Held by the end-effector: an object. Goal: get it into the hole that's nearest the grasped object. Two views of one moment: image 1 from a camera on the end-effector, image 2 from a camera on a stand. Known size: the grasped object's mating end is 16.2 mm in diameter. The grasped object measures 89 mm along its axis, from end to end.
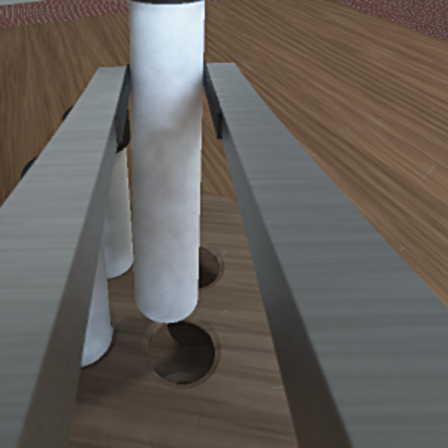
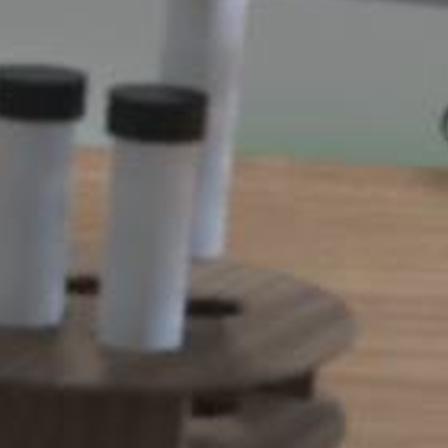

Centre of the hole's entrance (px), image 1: (181, 346)
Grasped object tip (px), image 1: (166, 297)
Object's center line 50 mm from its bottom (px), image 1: (166, 120)
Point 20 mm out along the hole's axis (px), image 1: (178, 282)
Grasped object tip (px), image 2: (181, 254)
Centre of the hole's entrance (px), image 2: (202, 304)
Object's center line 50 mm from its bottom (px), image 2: (204, 18)
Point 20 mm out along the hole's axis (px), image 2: (210, 212)
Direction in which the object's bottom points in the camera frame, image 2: [-0.11, 0.99, 0.08]
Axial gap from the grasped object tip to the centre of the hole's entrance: 11.0 mm
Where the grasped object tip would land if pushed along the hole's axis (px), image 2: (176, 305)
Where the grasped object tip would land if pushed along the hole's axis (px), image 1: (167, 331)
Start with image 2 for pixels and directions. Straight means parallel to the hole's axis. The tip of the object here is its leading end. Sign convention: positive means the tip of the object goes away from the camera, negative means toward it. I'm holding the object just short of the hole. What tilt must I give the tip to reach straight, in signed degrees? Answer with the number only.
2.3
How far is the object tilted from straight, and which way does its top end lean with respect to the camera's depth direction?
2.3 degrees, top end away from the camera
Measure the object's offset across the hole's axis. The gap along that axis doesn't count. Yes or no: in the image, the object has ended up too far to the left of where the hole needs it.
Yes
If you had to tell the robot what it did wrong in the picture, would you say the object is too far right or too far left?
I'd say it's too far left.
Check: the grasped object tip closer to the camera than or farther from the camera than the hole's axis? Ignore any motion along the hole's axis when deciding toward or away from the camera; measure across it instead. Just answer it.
Closer
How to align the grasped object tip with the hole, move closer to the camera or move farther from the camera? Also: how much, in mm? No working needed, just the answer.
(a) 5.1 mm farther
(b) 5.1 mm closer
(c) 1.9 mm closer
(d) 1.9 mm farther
d
